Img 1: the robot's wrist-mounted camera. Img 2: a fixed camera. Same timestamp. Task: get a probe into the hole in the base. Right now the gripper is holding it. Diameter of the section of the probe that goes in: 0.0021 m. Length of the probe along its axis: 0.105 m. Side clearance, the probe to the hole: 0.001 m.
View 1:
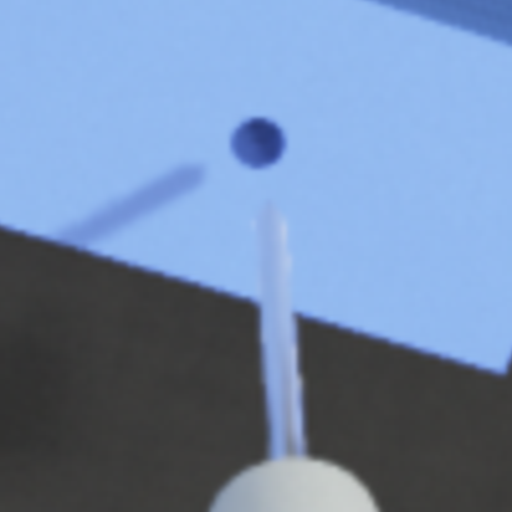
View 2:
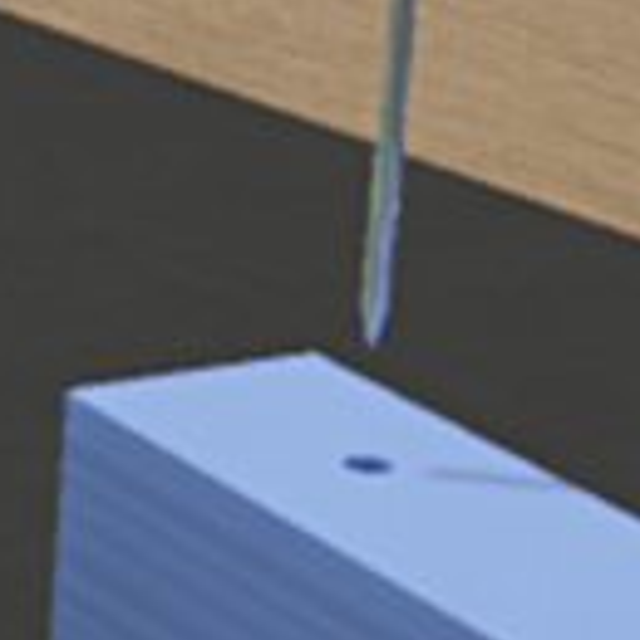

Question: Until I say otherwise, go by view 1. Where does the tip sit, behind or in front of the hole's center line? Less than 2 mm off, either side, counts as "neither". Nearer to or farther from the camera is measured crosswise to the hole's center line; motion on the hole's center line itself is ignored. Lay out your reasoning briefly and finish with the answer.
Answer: View 1: tip at [268, 201], hole at [258, 143]
View 2: tip at [371, 343], hole at [367, 464]
Let g be the gap along the axis, d the offset away from view 1's camera, and s the offset to the right in view 1
s ≈ 0.4 mm
In view 1 it looks 4.1 mm out along the axis: 0.45 g + 0.9 d = 4.1
In view 2 it looks 9.6 mm out along the axis: 0.94 g + 0.31 d + 0.16 s = 9.6
Solving: g = 10.3 mm, d = -0.6 mm
Final answer: neither
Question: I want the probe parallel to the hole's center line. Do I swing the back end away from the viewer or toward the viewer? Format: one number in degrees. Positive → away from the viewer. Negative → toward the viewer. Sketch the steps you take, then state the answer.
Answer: Tip at [268, 201]
30 mm back along its center line: [285, 426]
If it were straight, that would be at [285, 426]
The difference has a component of 0.0 px toward the viewer
At about 13.74 px/mm, that's 0.0 / 13.74 = 0.0 mm
Its back end leans asin(0.0 / 30) = 0° that way
Final answer: 0
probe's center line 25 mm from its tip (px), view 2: [400, 37]
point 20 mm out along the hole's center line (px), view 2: [390, 227]
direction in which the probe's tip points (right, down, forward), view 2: [-0.07, 0.95, 0.32]
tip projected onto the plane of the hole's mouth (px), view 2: [359, 465]
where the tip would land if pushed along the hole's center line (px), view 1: [263, 135]
